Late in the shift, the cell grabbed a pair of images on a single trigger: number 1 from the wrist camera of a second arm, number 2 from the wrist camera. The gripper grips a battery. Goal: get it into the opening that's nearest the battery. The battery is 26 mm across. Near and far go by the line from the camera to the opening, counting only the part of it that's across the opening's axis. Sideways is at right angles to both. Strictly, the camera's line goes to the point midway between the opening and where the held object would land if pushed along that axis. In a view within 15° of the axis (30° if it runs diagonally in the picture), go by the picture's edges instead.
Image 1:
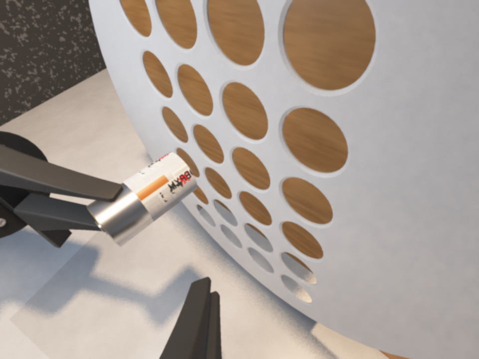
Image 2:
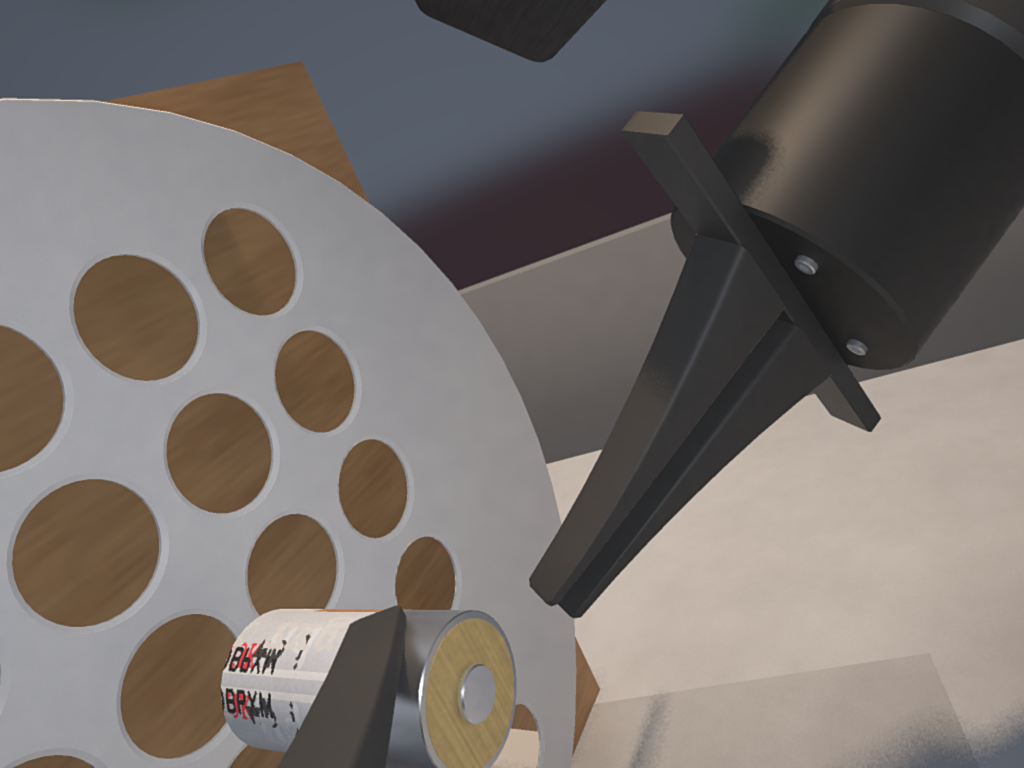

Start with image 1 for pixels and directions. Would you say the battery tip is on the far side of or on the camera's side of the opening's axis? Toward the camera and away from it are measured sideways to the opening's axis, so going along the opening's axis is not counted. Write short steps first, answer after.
Image 1: tip at (182, 170), opening at (207, 145)
Image 2: tip at (276, 676), opening at (189, 684)
Let g be the gap along the axis, d the offset away from image 1's camera, and s the offset downward in image 1
s ≈ 4.0 mm
In image 1 it looks 19.8 mm out along the axis: 0.91 g + 0.42 d - 0.01 s = 19.8
In image 2 it looks -3.1 mm across the axis (down is positive): 1.0 d - 0.08 s = -3.1
Solving: g = 23.1 mm, d = -2.8 mm
=> Camera's side
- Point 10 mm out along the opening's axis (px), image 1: (194, 154)
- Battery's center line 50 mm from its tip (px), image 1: (103, 227)
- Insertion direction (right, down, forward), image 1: [0.69, -0.57, 0.44]
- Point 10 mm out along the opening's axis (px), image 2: (217, 687)
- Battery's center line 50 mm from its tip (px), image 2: (473, 693)
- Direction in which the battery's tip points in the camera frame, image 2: [-0.82, 0.17, 0.55]
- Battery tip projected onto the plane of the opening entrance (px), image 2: (208, 670)
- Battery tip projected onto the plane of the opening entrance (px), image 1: (212, 150)
